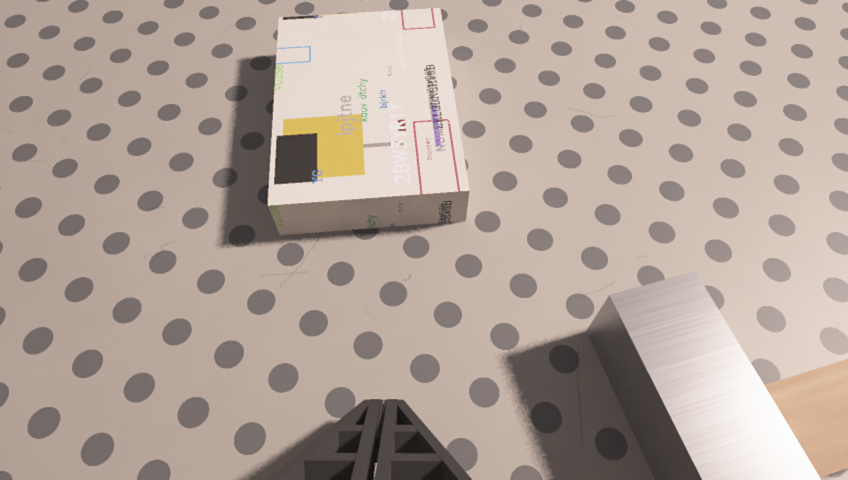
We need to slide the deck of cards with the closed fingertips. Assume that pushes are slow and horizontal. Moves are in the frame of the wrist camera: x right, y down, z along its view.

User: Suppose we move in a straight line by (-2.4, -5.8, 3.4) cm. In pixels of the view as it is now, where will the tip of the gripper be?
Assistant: (314, 189)

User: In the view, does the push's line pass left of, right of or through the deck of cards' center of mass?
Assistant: Left of it

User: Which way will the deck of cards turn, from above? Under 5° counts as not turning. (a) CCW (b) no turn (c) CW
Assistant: c
